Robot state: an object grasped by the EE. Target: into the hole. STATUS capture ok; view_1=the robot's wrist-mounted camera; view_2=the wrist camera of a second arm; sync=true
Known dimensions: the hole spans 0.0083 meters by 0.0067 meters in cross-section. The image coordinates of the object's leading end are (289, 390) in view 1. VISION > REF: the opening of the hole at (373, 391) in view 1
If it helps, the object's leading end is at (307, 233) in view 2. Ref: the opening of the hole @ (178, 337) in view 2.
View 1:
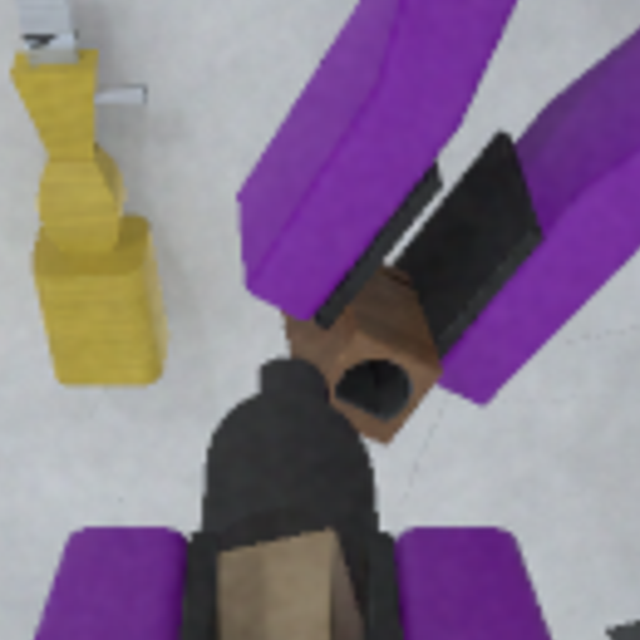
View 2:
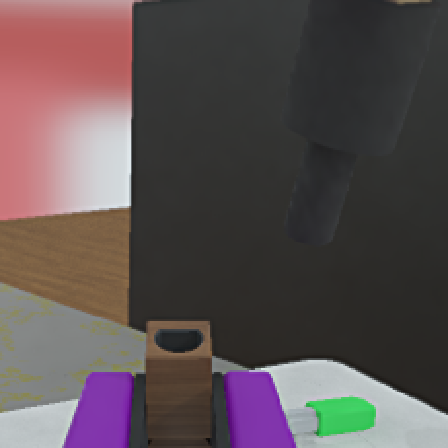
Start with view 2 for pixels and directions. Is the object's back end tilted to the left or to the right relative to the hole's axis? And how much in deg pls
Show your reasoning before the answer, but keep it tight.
Leading end at (307, 233)
30 mm back along its center line: (361, 44)
If it were straight, that would be at (322, 39)
The difference has a component of 38.8 px to the right
At about 7.4 px/mm, that's 38.8 / 7.4 = 5.2 mm
Its back end leans asin(5.2 / 30) = 10° that way, so its leading end points to the left
Answer: Right, 10 deg
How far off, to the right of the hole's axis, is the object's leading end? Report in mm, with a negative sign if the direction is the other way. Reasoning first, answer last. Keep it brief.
Leading end at (307, 233), hole at (178, 337)
Gap along the axis ≈ 24.7 mm
Pushed straight in, it lands at (297, 364)
Its miss has a component of 119.9 px to the right
Scale that way ≈ 5.74 px/mm
Offset = 119.9 / 5.74 = 20.9 mm
Answer: 20.9
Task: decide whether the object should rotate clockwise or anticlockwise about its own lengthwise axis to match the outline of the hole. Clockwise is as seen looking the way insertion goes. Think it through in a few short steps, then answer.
Across its leading end, its midline runs from (288, 223) to (327, 244)
Matched to the hole, that would run from (283, 230) to (331, 237)
So it's rolled about 44° clockwise
Answer: Anticlockwise
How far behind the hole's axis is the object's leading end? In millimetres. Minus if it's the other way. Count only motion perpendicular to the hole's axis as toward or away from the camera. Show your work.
View 2: leading end at (307, 233), hole at (178, 337)
View 1: leading end at (289, 390), hole at (373, 391)
Let g be the gap along the axis, d the offset away from view 2's camera, and s the offset to the right in view 2
s ≈ 20.9 mm
In view 2 it looks 15.9 mm out along the axis: 0.83 g + 0.56 d - 0.05 s = 15.9
In view 1 it looks -7.8 mm across the axis (right is positive): -0.79 d - 0.61 s = -7.8
Solving: g = 24.6 mm, d = -6.3 mm
Answer: -6.3
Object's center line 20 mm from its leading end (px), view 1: (290, 494)
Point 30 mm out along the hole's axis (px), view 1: (424, 561)
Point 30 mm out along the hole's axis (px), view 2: (177, 183)
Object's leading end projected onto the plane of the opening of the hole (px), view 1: (260, 262)
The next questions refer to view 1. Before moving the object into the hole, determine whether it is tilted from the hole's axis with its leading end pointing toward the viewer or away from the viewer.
Away
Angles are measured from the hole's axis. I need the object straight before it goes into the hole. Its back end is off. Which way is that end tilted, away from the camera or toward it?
Toward the camera.
